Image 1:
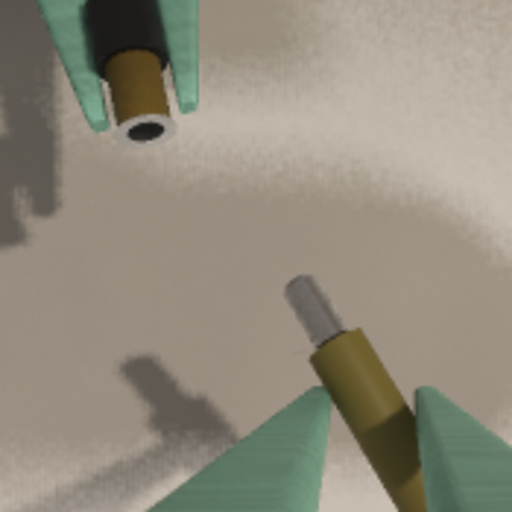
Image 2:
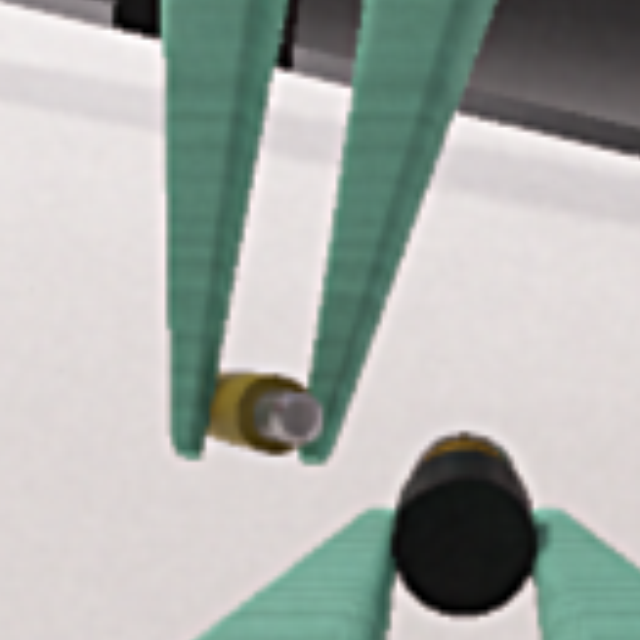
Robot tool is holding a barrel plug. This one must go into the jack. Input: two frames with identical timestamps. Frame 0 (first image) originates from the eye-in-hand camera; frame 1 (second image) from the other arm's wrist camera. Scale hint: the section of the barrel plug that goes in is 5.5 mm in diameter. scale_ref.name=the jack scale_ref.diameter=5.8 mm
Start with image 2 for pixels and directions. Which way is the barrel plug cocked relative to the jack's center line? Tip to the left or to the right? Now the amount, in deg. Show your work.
Tip at (299, 418)
30 mm back along its center line: (241, 408)
If it were straight, that would be at (318, 375)
The difference has a component of 76.1 px to the left
At about 8.6 px/mm, that's 76.1 / 8.6 = 8.8 mm
Its tail end leans asin(8.8 / 30) = 17° that way, so its tip points to the right
Answer: 17° right

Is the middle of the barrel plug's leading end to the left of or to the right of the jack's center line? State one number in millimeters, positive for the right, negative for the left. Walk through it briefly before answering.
Tip at (299, 418), jack at (464, 486)
Gap along the axis ≈ 29.8 mm
Pushed straight in, it lands at (273, 476)
Its miss has a component of 190.9 px to the left
Scale that way ≈ 11.27 px/mm
Offset = 190.9 / 11.27 = 16.9 mm
Answer: -16.9

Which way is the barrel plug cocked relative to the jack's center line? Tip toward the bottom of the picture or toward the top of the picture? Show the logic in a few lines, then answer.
Tip at (299, 418)
30 mm back along its center line: (241, 408)
If it were straight, that would be at (318, 375)
The difference has a component of 31.3 px toward the bottom of the picture
At about 8.43 px/mm, that's 31.3 / 8.43 = 3.7 mm
Its tail end leans asin(3.7 / 30) = 7° that way, so its tip points toward the top of the picture
Answer: up

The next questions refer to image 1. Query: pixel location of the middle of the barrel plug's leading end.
(296, 280)

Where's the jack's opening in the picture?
(145, 131)

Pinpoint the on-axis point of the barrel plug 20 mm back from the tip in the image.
(367, 398)

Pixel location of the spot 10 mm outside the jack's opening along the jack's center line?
(157, 188)

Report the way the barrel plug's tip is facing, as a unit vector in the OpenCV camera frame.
[-0.51, -0.83, 0.22]

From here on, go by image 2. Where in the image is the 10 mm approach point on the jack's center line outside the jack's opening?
(464, 464)

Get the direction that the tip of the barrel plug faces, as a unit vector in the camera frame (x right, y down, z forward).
[0.29, 0.00, -0.96]

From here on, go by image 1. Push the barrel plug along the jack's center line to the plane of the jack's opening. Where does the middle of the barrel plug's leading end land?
(254, 105)

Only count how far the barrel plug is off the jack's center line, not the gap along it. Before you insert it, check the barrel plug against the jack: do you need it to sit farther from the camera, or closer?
Farther

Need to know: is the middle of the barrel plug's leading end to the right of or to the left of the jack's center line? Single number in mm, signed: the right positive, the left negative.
+16.9

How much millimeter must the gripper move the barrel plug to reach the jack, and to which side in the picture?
16.9 mm to the left
